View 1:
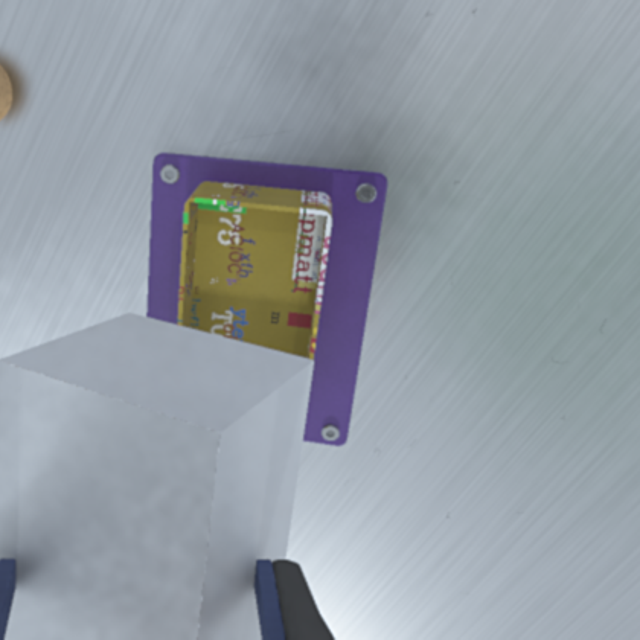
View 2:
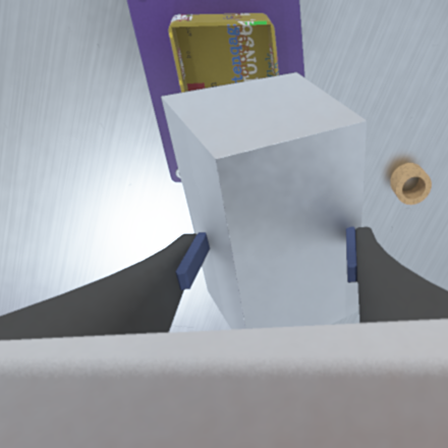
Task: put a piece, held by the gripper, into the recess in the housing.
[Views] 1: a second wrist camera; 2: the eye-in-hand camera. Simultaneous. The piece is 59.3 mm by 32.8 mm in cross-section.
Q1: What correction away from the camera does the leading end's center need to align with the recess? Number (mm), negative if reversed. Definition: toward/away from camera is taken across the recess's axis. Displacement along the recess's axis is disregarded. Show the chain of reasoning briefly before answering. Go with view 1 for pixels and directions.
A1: View 1: leading end at (197, 503), recess at (246, 320)
View 2: leading end at (248, 191), recess at (235, 109)
Let g be the gap along the axis, d the offset away from view 1's camera, and s the offset to the right in view 1
s ≈ -0.1 mm
In view 1 it looks 31.6 mm out along the axis: 0.4 g + 0.92 d = 31.6
In view 2 it looks 21.5 mm out along the axis: 0.29 g - 0.95 d - 0.14 s = 21.5
Solving: g = 77.0 mm, d = 0.9 mm
Answer: -0.9
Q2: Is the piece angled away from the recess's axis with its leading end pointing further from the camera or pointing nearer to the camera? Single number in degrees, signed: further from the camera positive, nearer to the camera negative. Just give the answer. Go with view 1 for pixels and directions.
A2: +4
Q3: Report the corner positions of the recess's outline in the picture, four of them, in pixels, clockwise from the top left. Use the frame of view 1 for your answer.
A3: (189, 201), (327, 215), (299, 429), (176, 411)
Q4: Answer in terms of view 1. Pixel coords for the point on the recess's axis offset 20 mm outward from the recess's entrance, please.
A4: (238, 352)
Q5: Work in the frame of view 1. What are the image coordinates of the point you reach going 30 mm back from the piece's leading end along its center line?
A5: (88, 601)
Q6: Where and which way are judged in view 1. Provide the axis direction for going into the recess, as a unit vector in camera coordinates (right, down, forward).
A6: [0.17, -0.34, 0.93]
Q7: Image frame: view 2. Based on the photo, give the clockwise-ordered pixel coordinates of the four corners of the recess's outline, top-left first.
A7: (171, 26), (270, 24), (286, 174), (203, 183)
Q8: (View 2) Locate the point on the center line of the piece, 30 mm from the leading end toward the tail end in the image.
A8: (301, 251)
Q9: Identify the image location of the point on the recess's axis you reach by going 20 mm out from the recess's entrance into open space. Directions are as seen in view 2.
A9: (237, 125)
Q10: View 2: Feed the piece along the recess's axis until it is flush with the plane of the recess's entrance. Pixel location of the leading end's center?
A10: (235, 106)
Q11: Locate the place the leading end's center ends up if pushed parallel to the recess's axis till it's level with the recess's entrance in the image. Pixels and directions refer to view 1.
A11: (245, 323)
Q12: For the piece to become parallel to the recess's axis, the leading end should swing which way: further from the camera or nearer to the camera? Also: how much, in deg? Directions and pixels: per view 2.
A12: Further, 7°
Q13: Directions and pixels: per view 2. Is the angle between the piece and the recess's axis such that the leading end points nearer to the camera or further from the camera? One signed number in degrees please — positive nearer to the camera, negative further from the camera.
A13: +7
